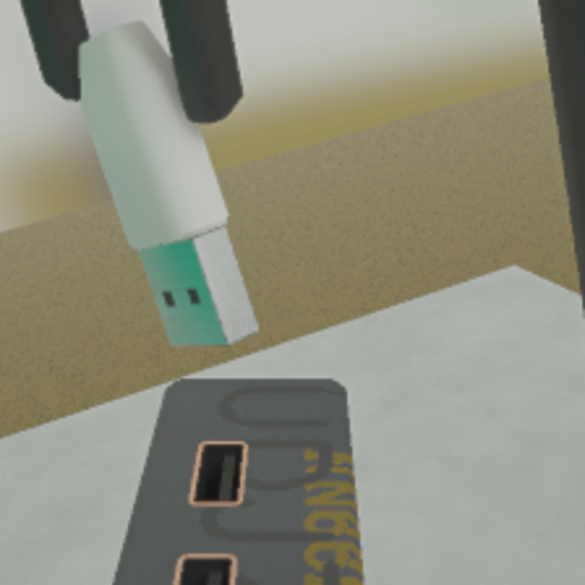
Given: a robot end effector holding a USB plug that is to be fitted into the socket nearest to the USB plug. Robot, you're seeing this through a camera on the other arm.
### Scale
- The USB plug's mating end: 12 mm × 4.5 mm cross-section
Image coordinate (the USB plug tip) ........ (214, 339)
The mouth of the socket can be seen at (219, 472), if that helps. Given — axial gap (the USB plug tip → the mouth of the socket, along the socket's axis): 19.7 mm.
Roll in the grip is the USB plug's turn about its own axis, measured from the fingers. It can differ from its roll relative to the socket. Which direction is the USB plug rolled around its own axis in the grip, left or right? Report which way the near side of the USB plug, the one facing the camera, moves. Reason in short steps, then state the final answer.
Across its tip, its midline runs from (198, 346) to (230, 331)
Square in the fingers, that would run from (200, 346) to (227, 331)
So it's rolled about 12° left
Answer: left
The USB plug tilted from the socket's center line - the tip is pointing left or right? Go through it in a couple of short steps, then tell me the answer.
Tip at (214, 339)
30 mm back along its center line: (124, 74)
If it were straight, that would be at (204, 64)
The difference has a component of 83.3 px left
At about 9.88 px/mm, that's 83.3 / 9.88 = 8.4 mm
Its tail end leans asin(8.4 / 30) = 16° that way, so its tip points right
Answer: right
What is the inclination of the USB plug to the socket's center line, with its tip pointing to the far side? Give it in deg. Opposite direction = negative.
-14
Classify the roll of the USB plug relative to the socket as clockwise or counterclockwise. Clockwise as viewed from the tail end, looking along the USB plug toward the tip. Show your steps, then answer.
Across its tip, its midline runs from (198, 346) to (230, 331)
Matched to the socket, that would run from (195, 345) to (233, 333)
So it's rolled about 42° counterclockwise
Answer: counterclockwise
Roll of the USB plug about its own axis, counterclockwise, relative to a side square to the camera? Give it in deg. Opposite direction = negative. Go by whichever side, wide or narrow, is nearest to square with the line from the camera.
31
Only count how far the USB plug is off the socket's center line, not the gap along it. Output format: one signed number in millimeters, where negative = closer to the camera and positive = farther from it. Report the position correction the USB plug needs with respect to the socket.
3.9
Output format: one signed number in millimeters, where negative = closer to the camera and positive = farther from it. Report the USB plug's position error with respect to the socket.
-3.9
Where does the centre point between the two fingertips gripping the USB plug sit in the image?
(142, 103)
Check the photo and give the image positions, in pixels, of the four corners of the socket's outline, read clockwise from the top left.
(203, 444), (244, 444), (238, 503), (192, 503)
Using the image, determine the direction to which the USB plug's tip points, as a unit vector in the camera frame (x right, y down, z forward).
[0.30, 0.94, 0.14]
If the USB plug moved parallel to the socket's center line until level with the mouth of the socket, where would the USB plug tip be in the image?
(219, 491)
